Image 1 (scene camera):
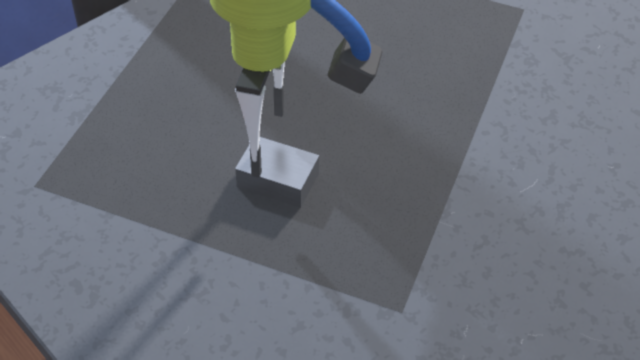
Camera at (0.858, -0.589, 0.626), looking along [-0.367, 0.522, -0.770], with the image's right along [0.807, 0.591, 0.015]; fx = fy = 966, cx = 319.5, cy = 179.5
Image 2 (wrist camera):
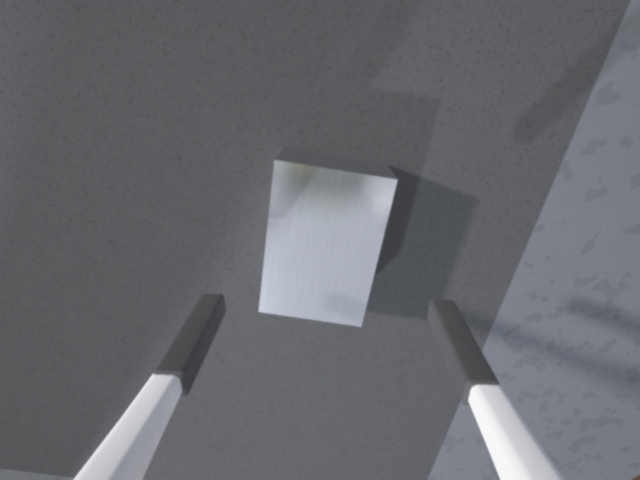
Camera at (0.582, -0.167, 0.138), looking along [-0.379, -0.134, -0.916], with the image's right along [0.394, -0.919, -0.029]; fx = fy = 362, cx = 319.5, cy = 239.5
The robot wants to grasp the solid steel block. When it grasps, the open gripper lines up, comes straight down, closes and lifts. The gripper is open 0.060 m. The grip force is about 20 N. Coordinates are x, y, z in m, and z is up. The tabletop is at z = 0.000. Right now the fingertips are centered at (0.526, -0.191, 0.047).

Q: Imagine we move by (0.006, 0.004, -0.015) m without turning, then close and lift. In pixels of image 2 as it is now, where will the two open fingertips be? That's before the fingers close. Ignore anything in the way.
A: (232, 260) and (416, 264)

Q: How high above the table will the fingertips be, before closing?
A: 0.033 m

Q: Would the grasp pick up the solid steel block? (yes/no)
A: no
